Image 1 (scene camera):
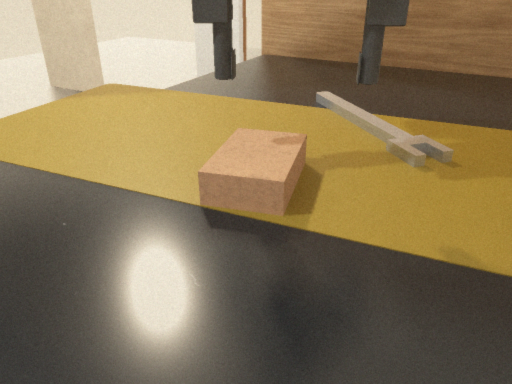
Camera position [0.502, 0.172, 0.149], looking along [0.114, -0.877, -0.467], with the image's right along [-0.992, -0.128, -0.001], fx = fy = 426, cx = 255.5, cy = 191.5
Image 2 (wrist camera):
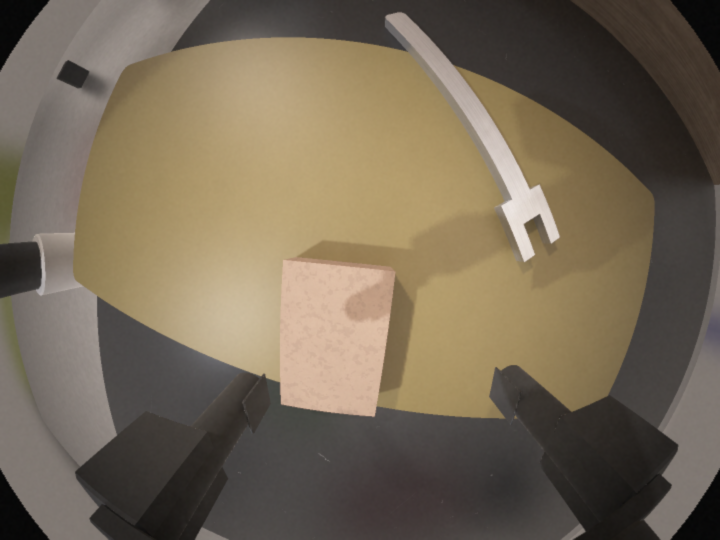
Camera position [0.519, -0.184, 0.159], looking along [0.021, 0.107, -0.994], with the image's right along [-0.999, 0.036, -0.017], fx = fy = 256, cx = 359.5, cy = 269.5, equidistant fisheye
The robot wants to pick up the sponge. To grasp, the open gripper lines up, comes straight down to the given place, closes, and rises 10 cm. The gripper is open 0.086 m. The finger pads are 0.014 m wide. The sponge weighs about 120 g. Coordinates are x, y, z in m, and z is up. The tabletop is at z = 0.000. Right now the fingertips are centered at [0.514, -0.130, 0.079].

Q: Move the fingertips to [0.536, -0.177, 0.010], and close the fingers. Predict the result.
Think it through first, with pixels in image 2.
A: Open fingertips: [267, 256] and [409, 253]
Their height above the table: 0.010 m
Way in: clear.
The fingers overlap it by 0.016 m from their tips.
They meet a corner or a slope.
That's too steep for friction to hold.
Answer: It slips out as the fingers close.

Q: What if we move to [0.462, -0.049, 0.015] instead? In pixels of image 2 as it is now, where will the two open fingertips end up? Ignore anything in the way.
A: [390, 433] and [498, 419]

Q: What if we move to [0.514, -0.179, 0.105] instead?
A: [208, 268] and [550, 263]

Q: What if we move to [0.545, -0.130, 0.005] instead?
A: [264, 327] and [394, 328]

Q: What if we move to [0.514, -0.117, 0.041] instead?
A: [296, 372] and [458, 368]

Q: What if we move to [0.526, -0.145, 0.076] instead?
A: [238, 349] and [465, 349]

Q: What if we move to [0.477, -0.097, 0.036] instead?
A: [367, 398] and [506, 384]

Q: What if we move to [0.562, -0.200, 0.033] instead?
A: [209, 220] and [362, 210]

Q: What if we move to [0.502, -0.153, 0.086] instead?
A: [284, 343] and [536, 331]
